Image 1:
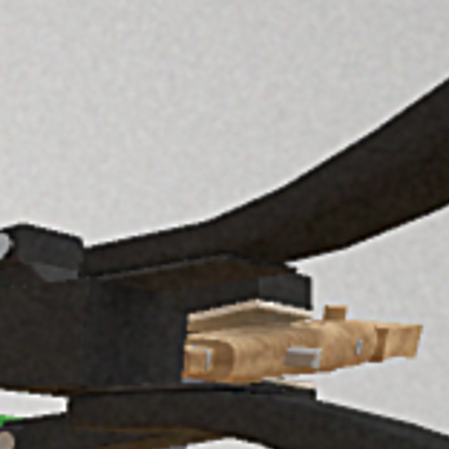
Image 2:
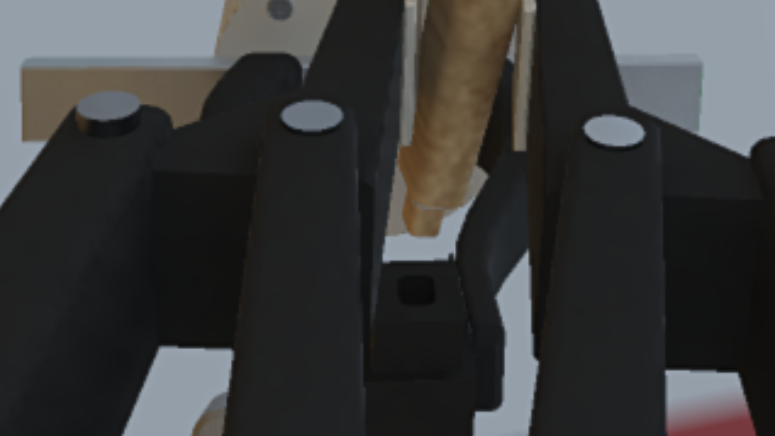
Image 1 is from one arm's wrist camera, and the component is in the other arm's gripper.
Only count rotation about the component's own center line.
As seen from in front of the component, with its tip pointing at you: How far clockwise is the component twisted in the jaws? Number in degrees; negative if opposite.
+17
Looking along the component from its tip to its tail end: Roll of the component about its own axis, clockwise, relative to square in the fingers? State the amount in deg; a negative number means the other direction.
+17
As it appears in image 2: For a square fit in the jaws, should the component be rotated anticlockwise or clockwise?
Clockwise
